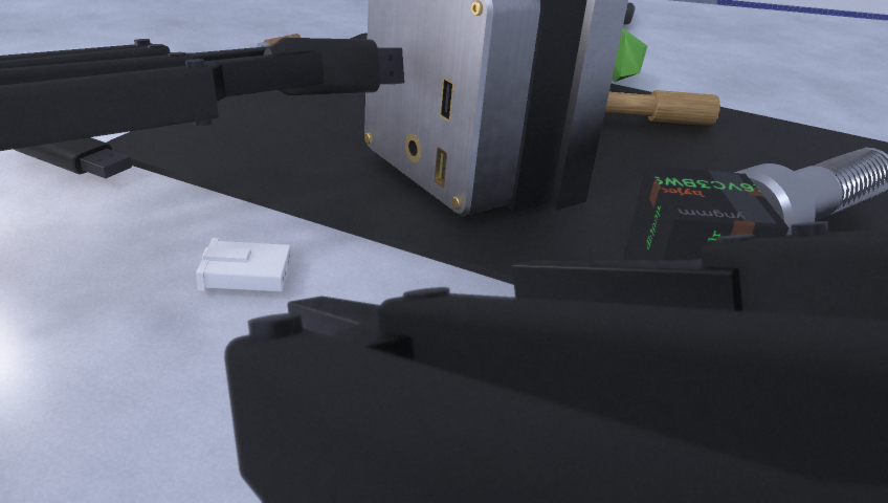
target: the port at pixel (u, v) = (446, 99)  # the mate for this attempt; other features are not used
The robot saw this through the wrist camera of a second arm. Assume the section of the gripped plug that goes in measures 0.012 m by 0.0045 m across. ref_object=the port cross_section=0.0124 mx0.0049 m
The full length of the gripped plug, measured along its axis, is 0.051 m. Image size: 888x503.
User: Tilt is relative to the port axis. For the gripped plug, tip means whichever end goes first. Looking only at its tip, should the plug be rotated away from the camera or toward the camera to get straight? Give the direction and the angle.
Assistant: Toward the camera, 8.4°
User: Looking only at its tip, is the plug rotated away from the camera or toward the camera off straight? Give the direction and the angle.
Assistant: Away from the camera, 8.4°
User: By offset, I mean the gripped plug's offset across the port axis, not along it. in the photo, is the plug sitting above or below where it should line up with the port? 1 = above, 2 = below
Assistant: 1
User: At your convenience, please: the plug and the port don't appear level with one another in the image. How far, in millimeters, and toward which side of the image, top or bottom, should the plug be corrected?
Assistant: Toward the bottom, 13 mm
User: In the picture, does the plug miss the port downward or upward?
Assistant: It misses upward in the picture.
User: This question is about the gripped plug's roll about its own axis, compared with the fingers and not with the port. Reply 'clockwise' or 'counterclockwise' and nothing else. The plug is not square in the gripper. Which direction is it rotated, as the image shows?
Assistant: counterclockwise
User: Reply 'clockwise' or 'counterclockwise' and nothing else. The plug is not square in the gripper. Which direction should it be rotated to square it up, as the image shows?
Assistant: clockwise
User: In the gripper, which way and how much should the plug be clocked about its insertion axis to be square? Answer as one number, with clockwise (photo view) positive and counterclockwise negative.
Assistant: 12.2°
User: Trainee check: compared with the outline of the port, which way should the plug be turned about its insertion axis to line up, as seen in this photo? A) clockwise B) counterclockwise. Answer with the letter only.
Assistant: A
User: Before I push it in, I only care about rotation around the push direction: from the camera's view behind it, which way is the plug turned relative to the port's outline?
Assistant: Counterclockwise
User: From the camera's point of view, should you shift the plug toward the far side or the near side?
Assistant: The near side
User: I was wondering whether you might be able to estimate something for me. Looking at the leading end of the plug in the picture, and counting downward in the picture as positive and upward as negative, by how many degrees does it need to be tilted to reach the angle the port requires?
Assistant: -4.9°
